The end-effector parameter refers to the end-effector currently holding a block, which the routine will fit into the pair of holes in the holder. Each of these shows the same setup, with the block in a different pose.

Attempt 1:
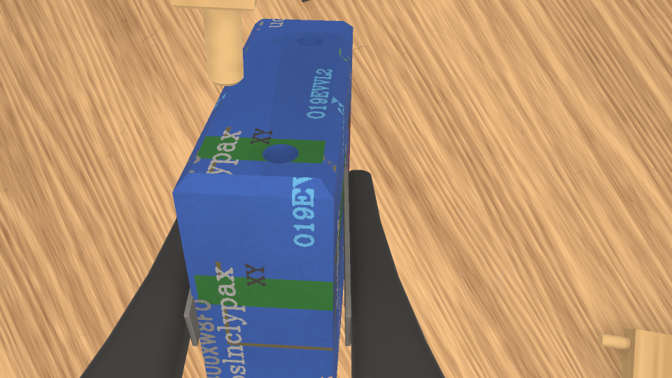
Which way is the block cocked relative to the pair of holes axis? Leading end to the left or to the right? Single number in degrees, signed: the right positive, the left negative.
-3
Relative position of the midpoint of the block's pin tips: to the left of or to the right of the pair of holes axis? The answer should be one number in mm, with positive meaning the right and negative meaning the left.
-8
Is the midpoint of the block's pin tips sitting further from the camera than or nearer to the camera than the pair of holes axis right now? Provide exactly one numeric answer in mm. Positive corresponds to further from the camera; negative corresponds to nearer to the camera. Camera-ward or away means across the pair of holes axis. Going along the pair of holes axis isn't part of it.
2
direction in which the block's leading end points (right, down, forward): [-0.05, 0.81, 0.58]

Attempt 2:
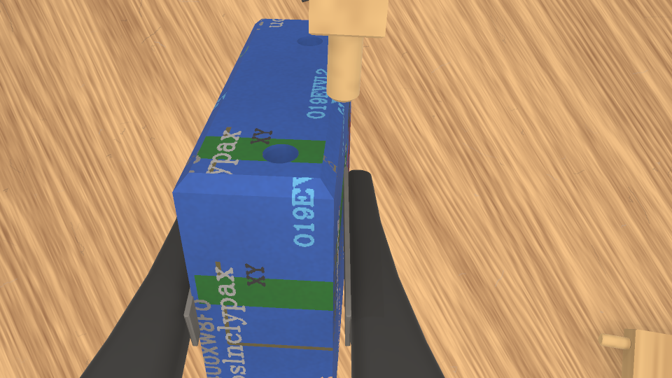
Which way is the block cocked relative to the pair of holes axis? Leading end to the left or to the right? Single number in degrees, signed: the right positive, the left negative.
-2
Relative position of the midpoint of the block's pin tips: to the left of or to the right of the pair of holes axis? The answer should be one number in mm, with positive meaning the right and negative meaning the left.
8
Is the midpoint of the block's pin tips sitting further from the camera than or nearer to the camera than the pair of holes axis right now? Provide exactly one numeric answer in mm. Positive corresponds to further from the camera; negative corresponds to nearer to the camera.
5
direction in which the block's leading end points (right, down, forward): [-0.04, 0.79, 0.61]

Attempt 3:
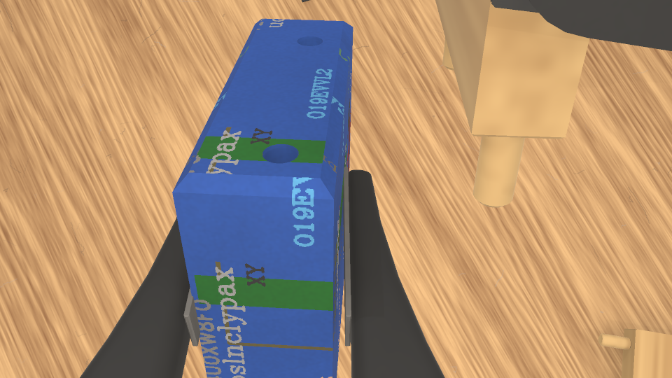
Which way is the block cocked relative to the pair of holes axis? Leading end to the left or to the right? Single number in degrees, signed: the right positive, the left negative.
0
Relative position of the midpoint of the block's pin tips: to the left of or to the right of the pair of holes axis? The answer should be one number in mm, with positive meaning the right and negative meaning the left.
28
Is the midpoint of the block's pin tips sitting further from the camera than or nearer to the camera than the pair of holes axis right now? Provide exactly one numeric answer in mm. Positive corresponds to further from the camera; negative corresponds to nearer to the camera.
-12
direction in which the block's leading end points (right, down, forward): [0.00, 0.83, 0.55]

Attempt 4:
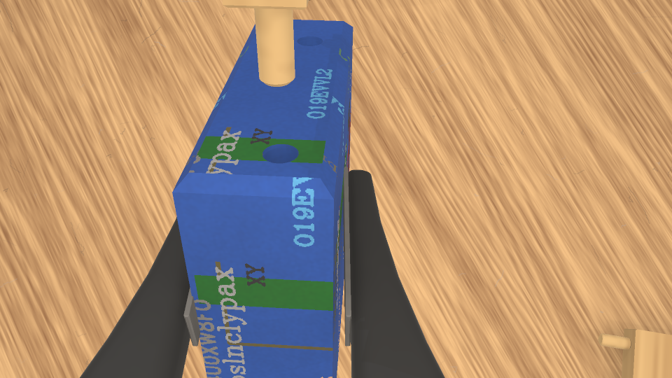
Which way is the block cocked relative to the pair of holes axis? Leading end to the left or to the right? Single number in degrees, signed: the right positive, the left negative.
0
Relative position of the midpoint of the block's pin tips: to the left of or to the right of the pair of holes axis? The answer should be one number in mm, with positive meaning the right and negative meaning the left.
0
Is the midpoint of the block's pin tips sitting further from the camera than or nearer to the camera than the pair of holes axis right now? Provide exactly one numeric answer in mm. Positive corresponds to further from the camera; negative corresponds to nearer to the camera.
0
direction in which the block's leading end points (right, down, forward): [-0.01, 0.81, 0.58]

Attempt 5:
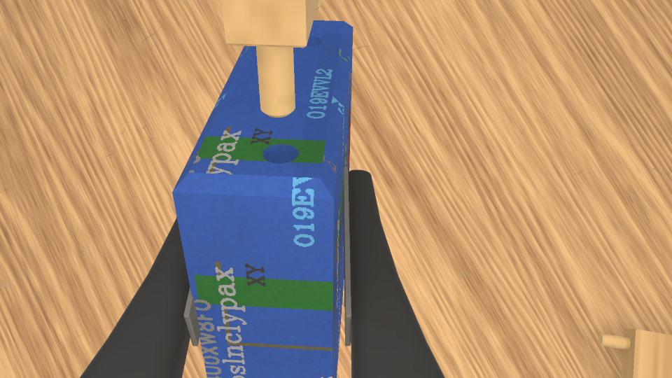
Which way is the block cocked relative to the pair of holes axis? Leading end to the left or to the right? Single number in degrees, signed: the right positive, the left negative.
0
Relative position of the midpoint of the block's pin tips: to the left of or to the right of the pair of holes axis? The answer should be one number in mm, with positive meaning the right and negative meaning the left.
0
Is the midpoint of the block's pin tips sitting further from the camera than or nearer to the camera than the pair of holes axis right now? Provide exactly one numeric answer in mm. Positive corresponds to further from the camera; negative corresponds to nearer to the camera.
0
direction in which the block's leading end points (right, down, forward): [-0.01, 0.81, 0.58]

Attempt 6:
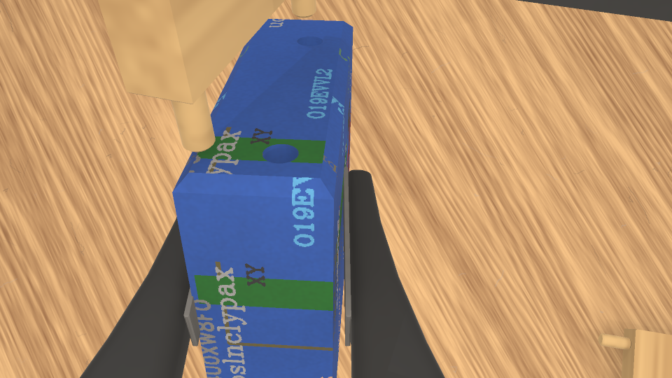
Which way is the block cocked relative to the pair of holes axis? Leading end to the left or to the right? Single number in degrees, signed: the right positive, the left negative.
3
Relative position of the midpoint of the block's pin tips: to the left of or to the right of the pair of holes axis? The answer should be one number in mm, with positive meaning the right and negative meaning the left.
-6
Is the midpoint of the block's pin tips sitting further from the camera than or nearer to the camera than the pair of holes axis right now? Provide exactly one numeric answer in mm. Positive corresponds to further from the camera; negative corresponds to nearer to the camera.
1
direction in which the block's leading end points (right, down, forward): [0.03, 0.73, 0.68]

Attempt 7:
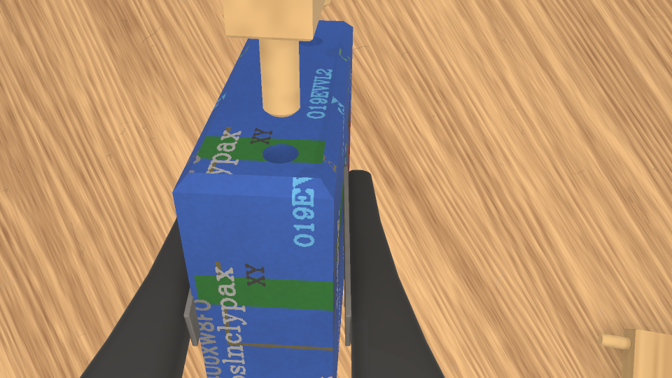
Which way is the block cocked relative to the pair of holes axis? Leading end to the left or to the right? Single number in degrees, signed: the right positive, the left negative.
0
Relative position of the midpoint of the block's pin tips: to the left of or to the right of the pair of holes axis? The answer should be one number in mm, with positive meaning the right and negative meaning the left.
1
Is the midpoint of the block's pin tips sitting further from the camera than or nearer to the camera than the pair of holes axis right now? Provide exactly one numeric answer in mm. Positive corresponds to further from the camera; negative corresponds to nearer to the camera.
-5
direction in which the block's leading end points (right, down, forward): [-0.02, 0.82, 0.57]
